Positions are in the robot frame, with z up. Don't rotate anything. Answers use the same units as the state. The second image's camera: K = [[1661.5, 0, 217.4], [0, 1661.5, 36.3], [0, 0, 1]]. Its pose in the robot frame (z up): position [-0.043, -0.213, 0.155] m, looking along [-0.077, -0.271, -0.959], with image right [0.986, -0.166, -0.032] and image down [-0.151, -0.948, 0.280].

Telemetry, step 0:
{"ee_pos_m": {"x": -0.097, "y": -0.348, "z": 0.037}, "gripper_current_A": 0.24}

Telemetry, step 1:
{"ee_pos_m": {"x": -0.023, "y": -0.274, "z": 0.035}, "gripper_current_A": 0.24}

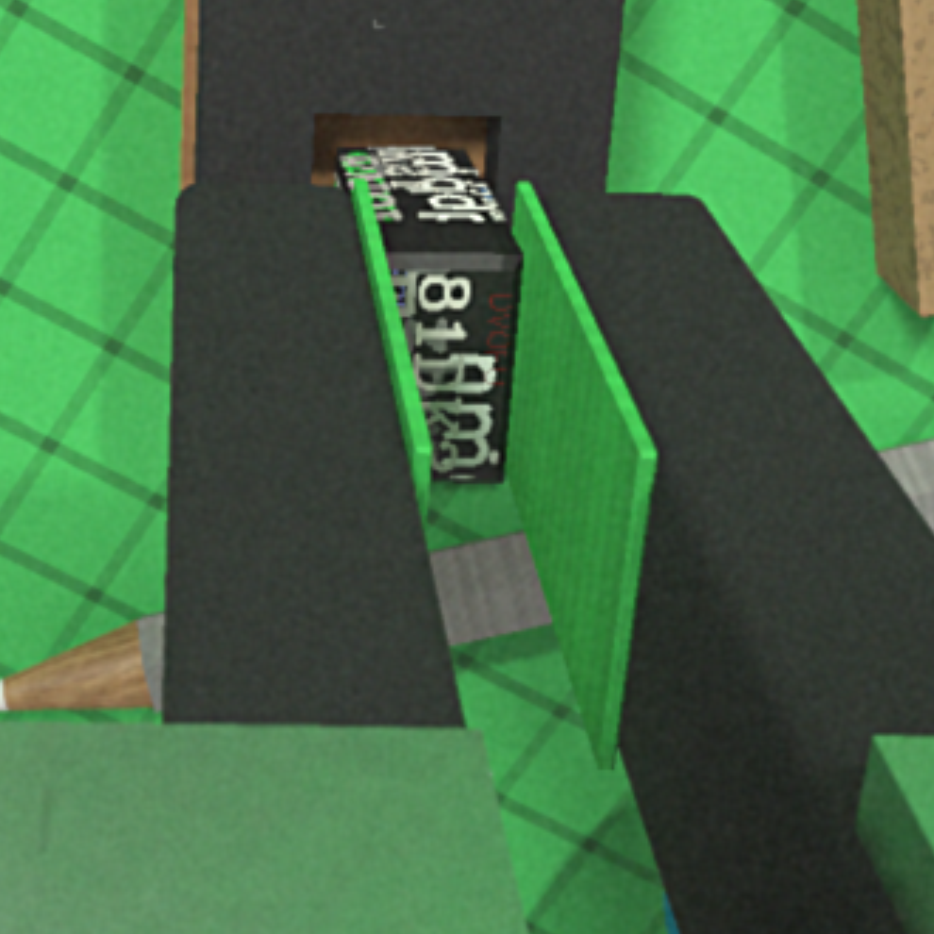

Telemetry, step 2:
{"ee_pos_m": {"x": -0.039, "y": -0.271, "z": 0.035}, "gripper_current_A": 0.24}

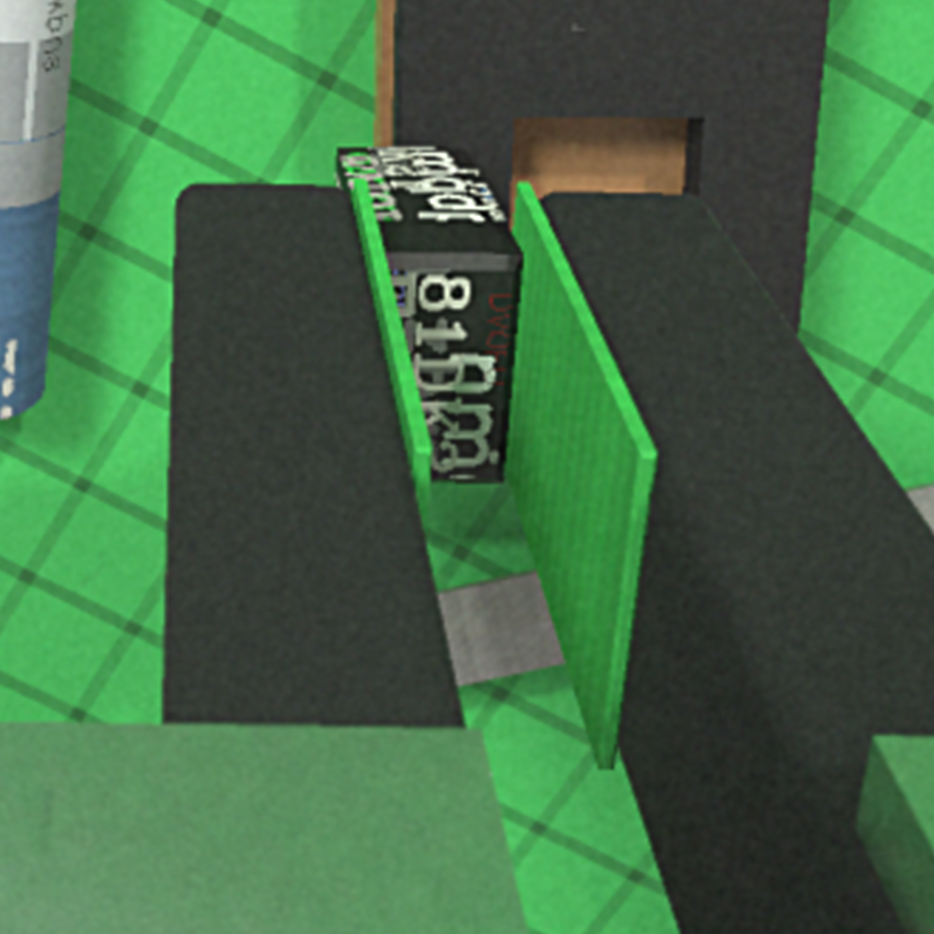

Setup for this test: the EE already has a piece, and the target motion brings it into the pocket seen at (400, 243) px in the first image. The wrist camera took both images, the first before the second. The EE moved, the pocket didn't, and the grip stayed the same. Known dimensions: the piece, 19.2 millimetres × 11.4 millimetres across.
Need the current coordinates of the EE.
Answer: {"x": -0.039, "y": -0.271, "z": 0.035}

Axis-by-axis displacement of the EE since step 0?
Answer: {"x": 0.058, "y": 0.077, "z": -0.002}
